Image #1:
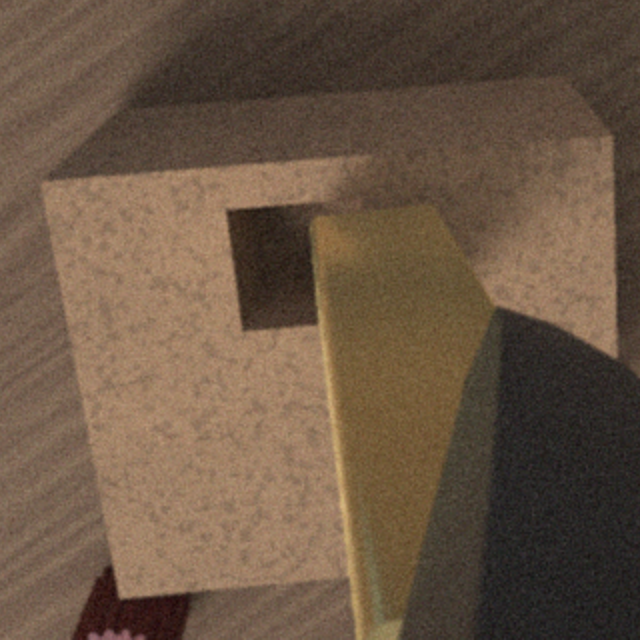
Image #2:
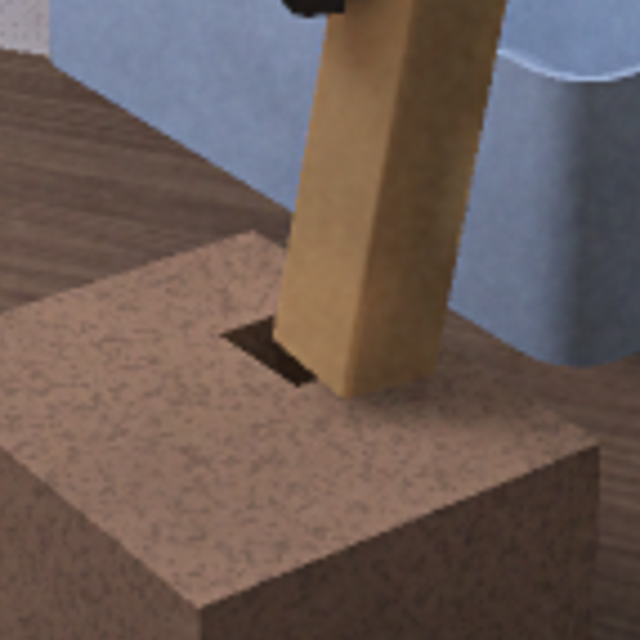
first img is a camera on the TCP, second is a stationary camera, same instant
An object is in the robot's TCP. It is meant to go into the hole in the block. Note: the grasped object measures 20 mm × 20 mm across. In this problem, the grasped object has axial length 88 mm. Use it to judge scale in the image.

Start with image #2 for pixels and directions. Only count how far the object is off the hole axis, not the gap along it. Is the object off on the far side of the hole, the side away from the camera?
No
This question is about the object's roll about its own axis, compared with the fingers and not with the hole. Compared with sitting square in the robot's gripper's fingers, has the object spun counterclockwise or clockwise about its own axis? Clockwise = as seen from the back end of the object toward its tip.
Counterclockwise
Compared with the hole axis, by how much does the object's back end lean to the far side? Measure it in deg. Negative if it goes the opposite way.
-2.8
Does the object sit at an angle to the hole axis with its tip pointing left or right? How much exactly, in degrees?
Left, 8.4 deg
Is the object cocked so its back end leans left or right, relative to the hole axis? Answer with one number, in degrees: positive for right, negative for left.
8.4
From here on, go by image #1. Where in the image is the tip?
[378, 271]
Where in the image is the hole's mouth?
[300, 266]
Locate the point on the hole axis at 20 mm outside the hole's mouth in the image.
[287, 327]
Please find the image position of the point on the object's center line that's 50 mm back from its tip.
[431, 434]
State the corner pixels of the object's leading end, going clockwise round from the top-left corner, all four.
[309, 217], [436, 203], [444, 322], [320, 339]
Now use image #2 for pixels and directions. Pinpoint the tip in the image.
[353, 354]
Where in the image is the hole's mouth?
[307, 342]
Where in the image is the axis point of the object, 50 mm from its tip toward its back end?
[403, 82]
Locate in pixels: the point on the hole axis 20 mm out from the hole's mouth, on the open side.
[308, 233]
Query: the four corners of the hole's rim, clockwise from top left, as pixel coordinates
[218, 334], [317, 299], [398, 350], [297, 387]
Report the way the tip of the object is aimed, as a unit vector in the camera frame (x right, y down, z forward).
[-0.11, 0.94, 0.33]
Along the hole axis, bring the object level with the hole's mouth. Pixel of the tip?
[353, 373]
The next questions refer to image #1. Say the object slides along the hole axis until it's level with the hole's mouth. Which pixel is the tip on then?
[378, 261]
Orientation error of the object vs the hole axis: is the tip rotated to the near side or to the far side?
Far side
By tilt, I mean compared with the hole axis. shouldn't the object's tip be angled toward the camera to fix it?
yes
